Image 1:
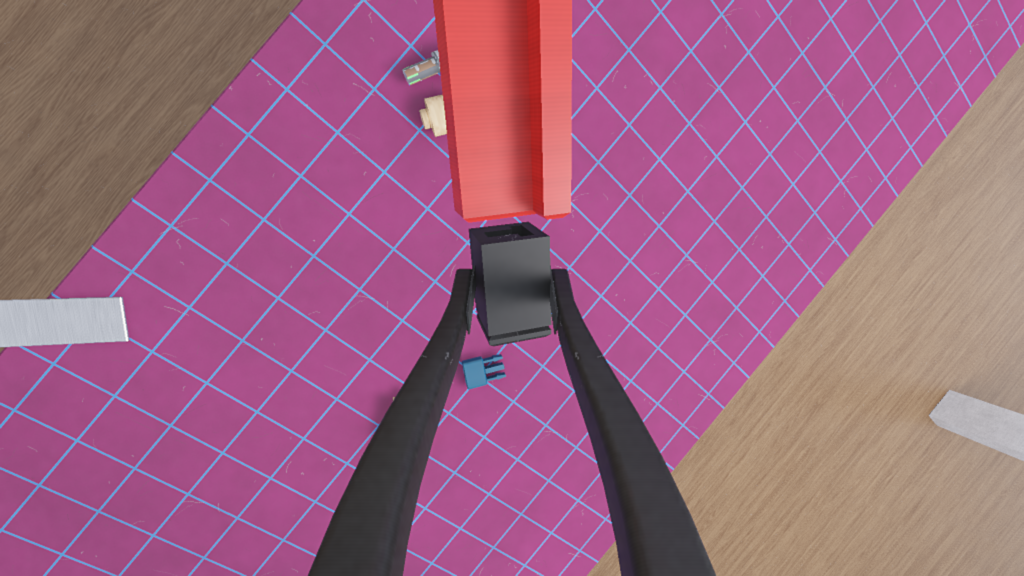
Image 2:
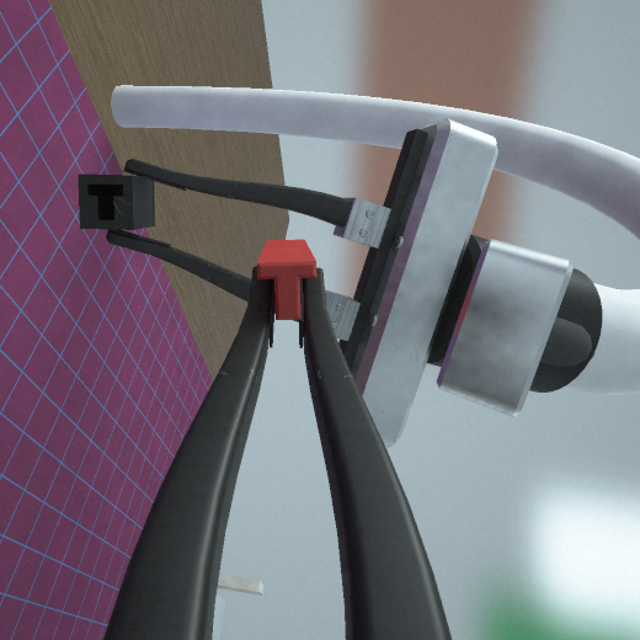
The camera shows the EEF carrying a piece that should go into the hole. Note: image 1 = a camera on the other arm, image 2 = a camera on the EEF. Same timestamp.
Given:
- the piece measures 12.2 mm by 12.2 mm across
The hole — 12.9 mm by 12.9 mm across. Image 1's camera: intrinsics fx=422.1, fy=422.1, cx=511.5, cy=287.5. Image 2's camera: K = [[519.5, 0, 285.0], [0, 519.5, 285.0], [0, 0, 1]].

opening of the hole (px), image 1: (506, 232)
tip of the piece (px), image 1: (506, 214)
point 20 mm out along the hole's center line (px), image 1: (502, 161)
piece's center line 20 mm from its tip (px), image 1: (496, 33)
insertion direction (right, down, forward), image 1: [0.05, 0.92, 0.38]
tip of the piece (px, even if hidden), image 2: (286, 258)
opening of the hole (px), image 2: (105, 202)
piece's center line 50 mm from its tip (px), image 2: (287, 281)
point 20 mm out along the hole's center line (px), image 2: (84, 202)
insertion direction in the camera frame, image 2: [0.01, -0.16, 0.99]
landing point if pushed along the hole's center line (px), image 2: (286, 252)
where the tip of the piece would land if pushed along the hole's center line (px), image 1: (514, 351)
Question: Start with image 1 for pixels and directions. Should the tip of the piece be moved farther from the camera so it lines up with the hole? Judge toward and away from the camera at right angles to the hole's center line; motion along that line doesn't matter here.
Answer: yes
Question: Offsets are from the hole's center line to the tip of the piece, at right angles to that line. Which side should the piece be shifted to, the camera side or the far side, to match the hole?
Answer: The far side, 68.1 mm.
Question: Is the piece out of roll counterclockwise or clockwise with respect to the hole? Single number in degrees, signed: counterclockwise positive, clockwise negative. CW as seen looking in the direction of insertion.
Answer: +3
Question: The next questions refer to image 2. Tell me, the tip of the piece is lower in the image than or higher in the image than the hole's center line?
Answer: lower
